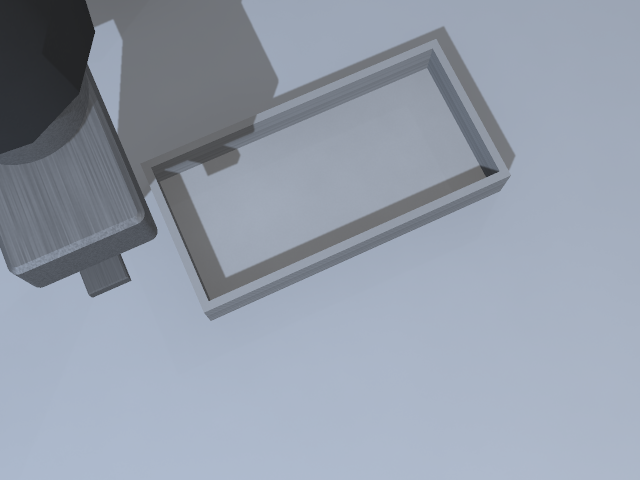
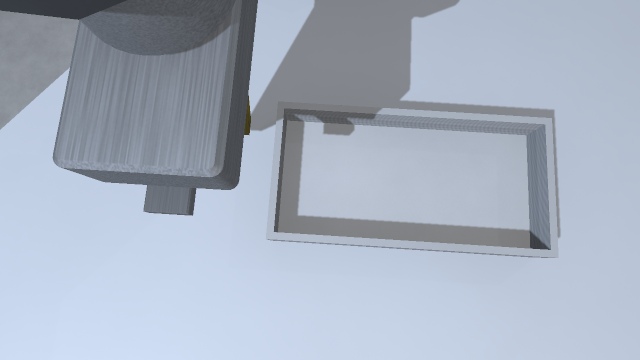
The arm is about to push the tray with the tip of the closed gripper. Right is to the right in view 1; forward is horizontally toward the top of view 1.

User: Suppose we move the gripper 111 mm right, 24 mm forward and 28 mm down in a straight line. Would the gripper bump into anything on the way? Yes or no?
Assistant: Yes
